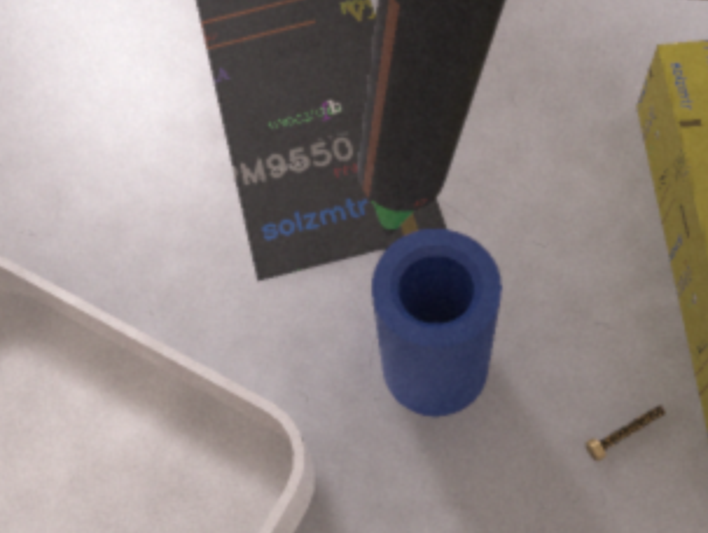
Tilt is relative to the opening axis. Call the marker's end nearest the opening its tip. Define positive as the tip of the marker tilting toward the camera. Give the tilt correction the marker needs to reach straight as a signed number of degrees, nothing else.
6
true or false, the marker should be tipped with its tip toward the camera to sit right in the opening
true
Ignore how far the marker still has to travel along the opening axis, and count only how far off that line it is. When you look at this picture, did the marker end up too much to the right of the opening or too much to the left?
left
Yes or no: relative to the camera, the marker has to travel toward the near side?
Yes
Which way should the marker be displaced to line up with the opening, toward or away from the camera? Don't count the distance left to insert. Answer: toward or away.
toward
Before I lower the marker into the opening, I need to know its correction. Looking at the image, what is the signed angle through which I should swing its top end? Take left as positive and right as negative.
7°
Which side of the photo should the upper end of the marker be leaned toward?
The left.
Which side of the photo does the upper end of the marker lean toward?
The right.
